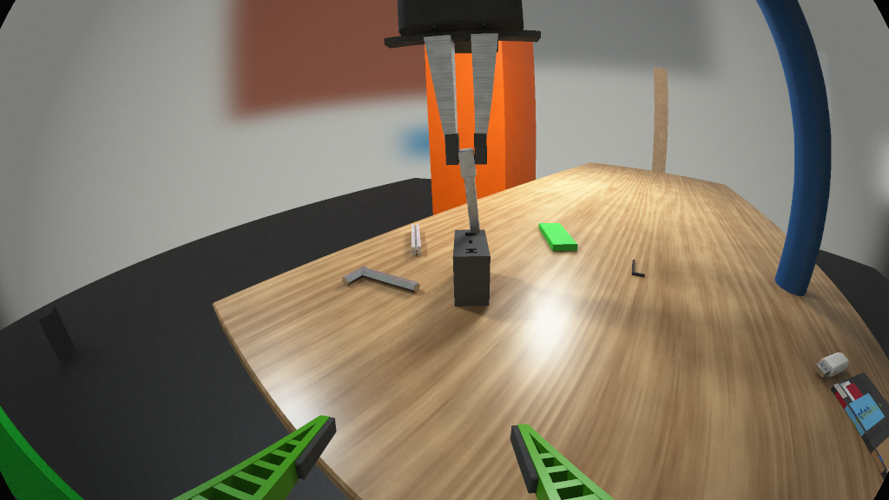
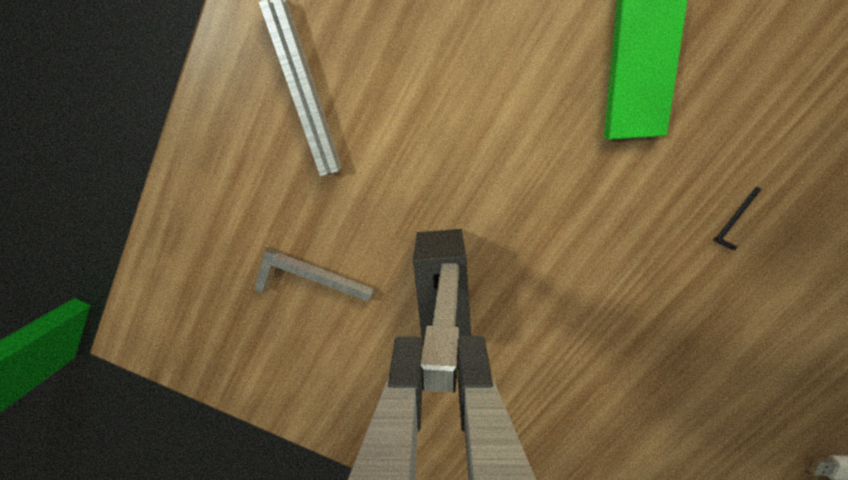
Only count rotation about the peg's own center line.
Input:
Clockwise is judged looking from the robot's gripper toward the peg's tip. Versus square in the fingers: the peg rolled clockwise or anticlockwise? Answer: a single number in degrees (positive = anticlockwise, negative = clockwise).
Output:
0
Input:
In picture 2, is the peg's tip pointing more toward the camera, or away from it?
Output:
away
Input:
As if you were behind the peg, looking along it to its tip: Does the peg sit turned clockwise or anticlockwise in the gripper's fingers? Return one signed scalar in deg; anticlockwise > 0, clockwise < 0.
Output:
0
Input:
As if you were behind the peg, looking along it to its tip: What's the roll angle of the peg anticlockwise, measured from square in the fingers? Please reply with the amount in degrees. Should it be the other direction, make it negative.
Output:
0
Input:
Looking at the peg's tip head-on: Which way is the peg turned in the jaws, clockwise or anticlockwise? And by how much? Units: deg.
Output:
0°
